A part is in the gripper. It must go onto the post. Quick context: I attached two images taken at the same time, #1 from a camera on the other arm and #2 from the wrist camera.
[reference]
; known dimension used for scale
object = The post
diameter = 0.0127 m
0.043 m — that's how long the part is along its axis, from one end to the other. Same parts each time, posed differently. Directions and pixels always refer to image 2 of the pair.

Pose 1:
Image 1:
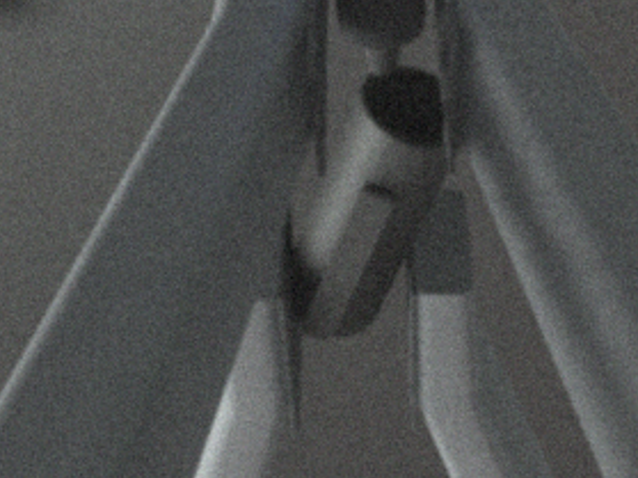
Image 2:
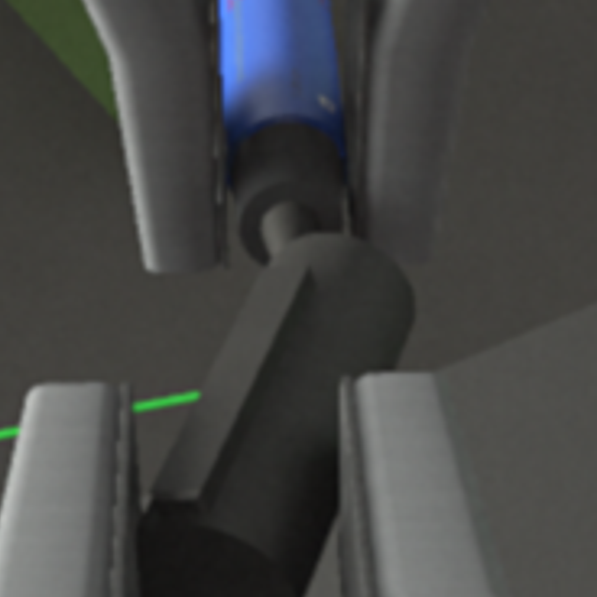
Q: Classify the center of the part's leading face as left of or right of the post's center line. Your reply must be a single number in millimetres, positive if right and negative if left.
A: 4.4
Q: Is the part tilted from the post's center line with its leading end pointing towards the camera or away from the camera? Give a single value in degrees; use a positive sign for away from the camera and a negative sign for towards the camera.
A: -1
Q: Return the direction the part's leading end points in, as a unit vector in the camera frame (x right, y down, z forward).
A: [0.33, -0.68, 0.65]

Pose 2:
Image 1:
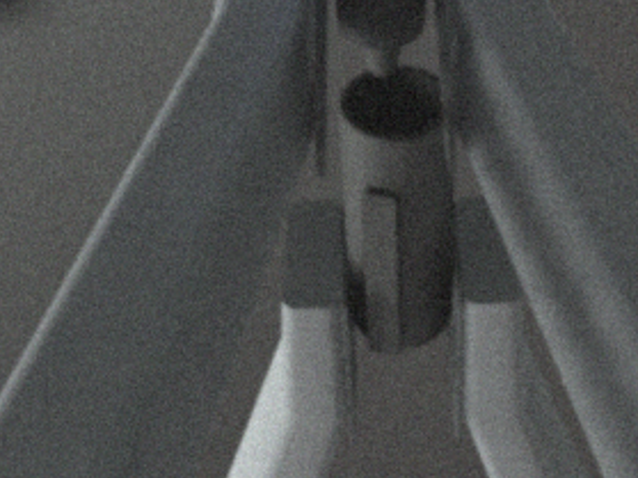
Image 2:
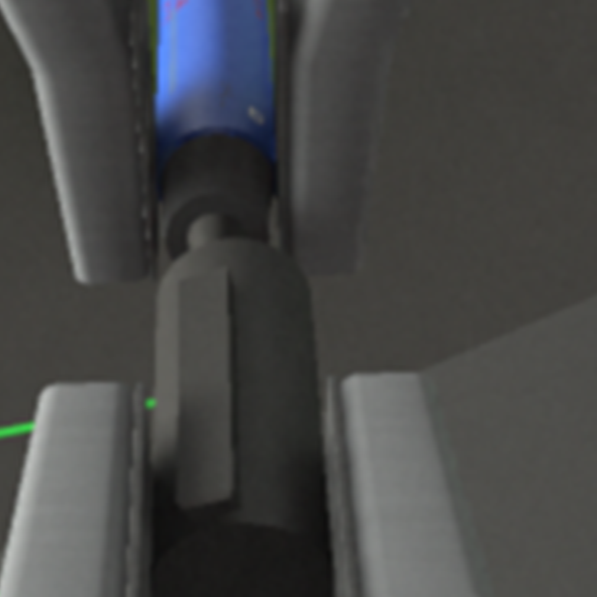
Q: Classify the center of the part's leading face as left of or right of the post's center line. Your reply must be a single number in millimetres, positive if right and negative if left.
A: 1.6
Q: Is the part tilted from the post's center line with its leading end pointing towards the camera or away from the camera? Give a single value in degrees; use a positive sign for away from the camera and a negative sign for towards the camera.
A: 0
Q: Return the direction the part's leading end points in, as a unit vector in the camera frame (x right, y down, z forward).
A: [0.01, -0.68, 0.73]

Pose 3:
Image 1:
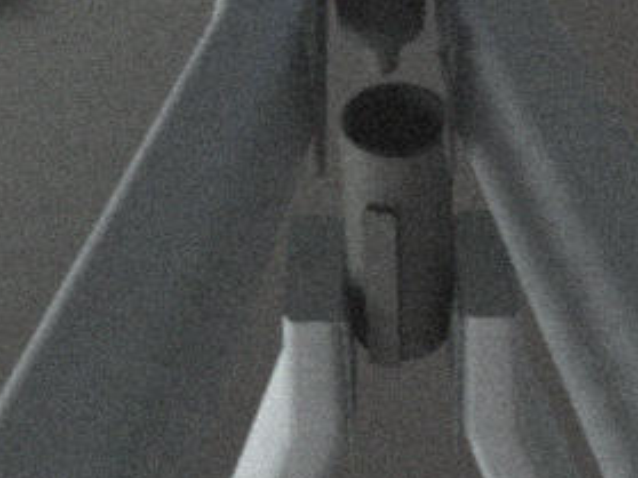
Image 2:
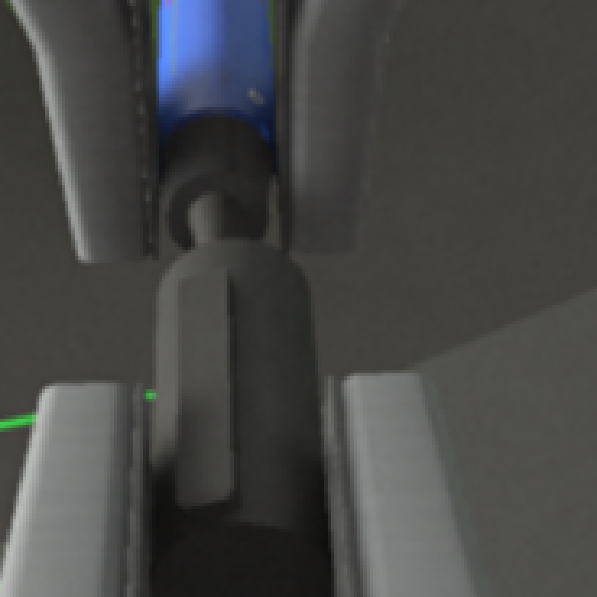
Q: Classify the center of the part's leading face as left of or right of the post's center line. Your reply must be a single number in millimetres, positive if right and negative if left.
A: 1.5
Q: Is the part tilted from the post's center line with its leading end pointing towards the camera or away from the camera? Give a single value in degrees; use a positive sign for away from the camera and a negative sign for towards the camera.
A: 0
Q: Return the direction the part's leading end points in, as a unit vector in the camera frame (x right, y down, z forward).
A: [0.01, -0.68, 0.73]
